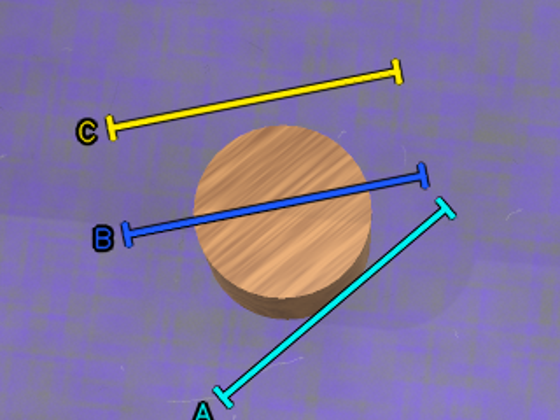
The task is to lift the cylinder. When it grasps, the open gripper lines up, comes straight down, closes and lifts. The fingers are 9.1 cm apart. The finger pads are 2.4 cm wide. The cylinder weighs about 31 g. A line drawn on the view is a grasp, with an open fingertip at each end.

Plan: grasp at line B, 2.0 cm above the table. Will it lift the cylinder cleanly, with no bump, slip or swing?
Yes.
